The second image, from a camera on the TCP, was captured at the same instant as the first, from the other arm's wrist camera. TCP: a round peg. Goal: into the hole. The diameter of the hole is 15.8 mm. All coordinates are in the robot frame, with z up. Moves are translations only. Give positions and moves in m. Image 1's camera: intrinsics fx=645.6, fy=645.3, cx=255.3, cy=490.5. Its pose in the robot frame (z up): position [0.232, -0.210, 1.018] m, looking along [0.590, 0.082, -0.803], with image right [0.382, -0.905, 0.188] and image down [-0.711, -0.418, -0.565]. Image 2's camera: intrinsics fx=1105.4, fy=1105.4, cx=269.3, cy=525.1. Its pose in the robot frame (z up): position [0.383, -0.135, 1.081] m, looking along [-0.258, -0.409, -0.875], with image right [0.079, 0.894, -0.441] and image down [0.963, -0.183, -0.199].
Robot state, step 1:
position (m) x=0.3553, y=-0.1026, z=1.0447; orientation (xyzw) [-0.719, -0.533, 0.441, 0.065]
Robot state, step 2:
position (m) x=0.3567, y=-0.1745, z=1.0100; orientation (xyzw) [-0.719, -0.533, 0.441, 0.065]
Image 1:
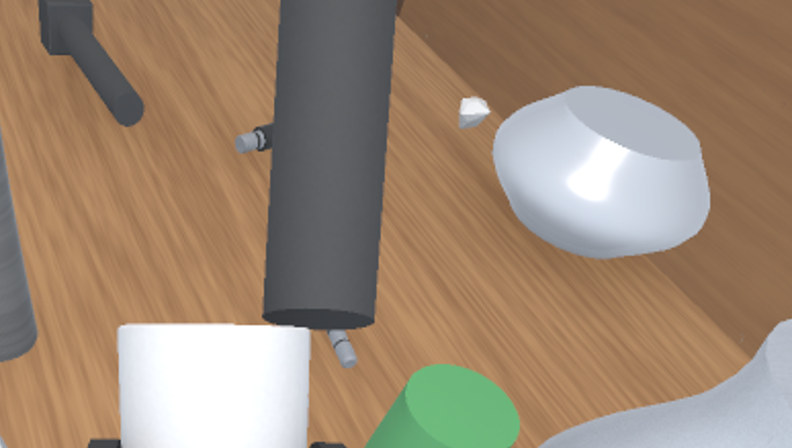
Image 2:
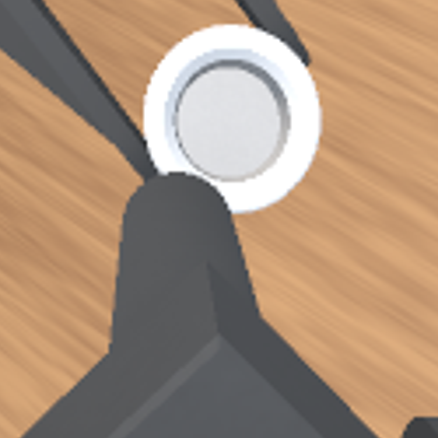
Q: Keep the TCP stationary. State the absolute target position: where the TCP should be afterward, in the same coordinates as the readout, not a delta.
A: x=0.3567, y=-0.1745, z=1.0100
